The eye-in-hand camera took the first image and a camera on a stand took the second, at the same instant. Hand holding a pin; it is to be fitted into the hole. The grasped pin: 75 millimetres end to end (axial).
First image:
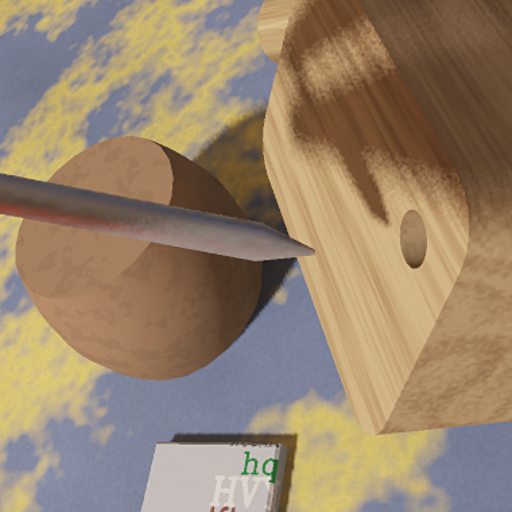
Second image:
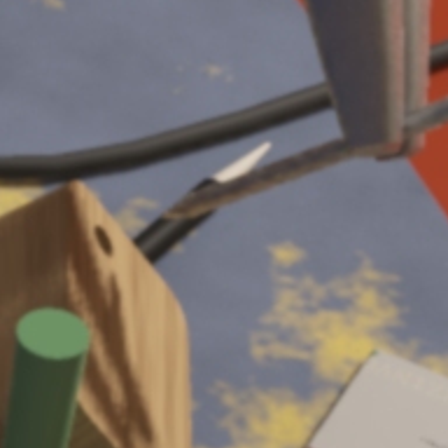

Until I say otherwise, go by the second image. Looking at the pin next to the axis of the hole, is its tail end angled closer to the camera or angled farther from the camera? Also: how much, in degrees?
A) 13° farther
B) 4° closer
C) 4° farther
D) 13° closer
D
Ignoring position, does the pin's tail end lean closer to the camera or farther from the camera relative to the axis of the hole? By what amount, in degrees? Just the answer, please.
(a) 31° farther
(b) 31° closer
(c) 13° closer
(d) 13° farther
c
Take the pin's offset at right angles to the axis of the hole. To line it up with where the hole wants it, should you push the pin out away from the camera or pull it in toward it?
Pull in
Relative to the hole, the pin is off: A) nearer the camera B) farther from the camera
B
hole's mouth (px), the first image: (413, 239)
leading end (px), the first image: (314, 252)
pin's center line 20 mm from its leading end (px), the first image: (139, 219)
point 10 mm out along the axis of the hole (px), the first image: (332, 242)
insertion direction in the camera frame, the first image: [0.97, -0.03, 0.25]
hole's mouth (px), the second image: (104, 241)
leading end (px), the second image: (161, 216)
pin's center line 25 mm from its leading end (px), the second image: (272, 175)
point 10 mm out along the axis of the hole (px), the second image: (149, 219)
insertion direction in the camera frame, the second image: [-0.77, 0.39, 0.51]
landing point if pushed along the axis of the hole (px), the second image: (106, 242)
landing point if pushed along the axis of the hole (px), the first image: (412, 247)
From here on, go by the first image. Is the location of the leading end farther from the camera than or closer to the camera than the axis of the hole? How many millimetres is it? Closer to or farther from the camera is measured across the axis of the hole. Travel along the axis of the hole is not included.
0.3 mm farther
